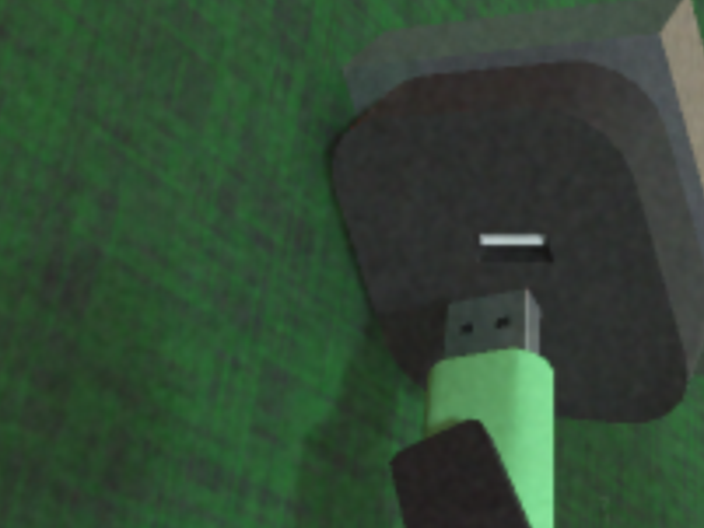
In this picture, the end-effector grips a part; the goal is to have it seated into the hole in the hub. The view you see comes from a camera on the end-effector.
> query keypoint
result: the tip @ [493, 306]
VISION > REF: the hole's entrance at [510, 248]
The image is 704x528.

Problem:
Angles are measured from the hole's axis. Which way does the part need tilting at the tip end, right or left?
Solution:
Right
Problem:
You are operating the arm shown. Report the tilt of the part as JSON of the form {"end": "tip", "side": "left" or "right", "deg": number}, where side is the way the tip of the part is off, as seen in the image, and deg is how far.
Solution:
{"end": "tip", "side": "left", "deg": 20}
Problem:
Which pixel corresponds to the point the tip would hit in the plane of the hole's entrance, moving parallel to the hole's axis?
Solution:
[530, 249]
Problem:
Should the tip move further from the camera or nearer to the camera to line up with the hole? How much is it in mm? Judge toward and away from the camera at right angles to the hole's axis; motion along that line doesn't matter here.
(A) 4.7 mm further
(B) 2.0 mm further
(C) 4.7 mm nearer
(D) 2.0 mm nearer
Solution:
B
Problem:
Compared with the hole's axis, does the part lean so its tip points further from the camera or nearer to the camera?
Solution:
nearer
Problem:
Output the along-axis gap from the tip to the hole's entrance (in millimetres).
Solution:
16.3 mm
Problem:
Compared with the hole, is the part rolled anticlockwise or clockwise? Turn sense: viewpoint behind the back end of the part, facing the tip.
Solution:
anticlockwise
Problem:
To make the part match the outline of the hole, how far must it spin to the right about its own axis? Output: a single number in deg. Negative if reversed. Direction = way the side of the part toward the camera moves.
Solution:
6
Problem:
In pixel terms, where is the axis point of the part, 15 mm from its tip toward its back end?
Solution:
[488, 391]
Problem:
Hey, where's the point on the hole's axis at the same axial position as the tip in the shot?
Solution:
[472, 304]
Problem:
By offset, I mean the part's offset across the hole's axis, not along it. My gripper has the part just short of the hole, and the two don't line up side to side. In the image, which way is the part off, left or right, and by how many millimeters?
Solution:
Right, 2.5 mm
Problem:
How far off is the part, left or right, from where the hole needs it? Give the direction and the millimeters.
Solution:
2.5 mm right
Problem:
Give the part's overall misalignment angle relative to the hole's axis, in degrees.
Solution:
21°
